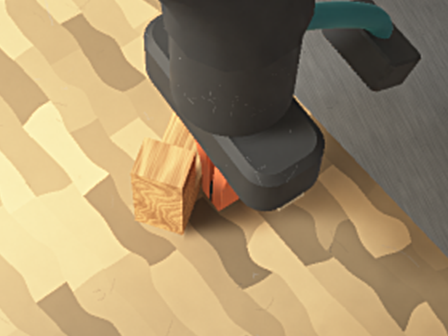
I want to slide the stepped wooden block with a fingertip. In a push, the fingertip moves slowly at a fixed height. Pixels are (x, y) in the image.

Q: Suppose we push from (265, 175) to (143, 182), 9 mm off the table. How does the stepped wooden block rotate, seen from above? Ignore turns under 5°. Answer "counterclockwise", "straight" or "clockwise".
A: counterclockwise
